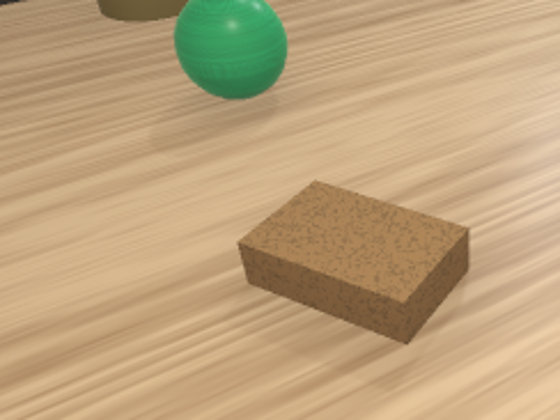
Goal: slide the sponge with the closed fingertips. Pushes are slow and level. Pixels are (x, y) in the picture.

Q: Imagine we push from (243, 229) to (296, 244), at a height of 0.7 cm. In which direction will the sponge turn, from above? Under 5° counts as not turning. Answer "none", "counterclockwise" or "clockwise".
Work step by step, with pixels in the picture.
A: In the picture, it goes mostly right.
The center of mass is at (357, 255). Projected to the push's height, it's at (358, 264).
The push's line passes through the center of mass.
Pushing right, through the center of mass, slides it with almost no turn.
Answer: none
